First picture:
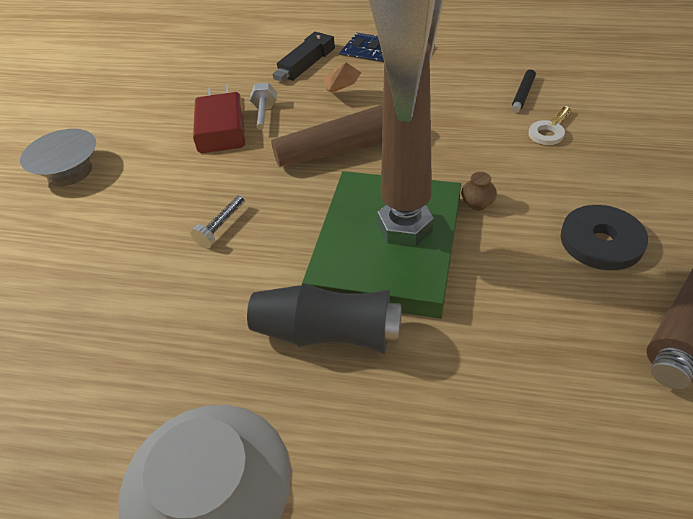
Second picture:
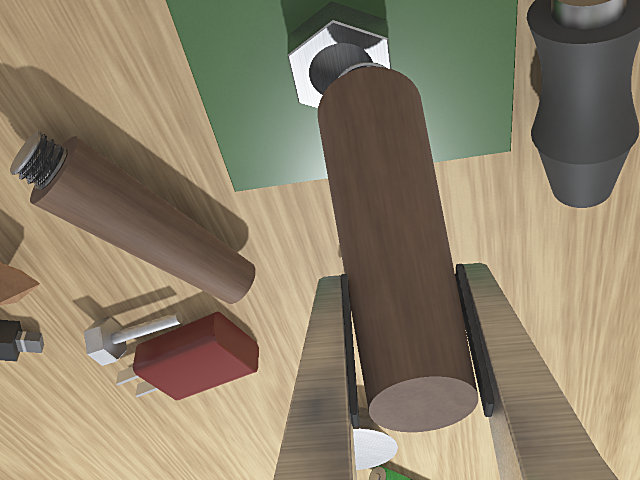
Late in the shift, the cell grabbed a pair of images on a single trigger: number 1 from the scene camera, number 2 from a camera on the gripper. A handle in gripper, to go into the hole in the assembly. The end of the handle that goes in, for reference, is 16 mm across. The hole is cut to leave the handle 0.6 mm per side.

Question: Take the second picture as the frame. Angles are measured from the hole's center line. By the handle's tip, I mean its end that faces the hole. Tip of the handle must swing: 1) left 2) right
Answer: 2

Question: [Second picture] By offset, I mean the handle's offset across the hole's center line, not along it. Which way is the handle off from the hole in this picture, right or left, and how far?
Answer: Right, 5 mm

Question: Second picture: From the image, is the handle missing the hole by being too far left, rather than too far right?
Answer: No

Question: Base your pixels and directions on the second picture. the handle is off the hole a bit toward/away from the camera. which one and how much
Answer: toward, 1 mm
